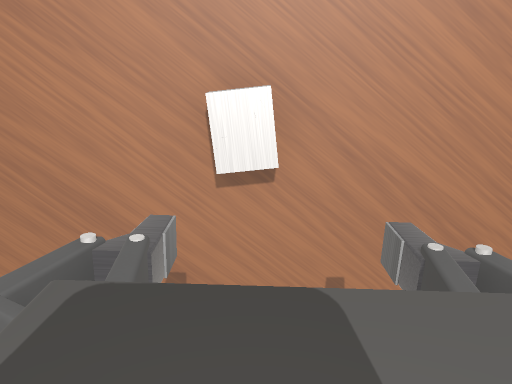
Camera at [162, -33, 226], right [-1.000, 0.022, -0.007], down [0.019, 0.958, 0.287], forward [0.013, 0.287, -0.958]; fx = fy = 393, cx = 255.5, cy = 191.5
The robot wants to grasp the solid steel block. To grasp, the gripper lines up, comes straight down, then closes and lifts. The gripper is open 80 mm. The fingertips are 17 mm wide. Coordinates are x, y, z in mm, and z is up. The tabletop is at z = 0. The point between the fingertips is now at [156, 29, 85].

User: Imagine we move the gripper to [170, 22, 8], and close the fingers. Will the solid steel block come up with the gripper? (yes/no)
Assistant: yes

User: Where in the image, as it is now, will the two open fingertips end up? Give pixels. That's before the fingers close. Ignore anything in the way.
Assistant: [178, 171] and [318, 175]

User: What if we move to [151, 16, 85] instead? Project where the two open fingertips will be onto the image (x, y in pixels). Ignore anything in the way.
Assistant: [184, 205] and [395, 211]

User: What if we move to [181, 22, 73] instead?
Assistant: [118, 209] and [312, 215]
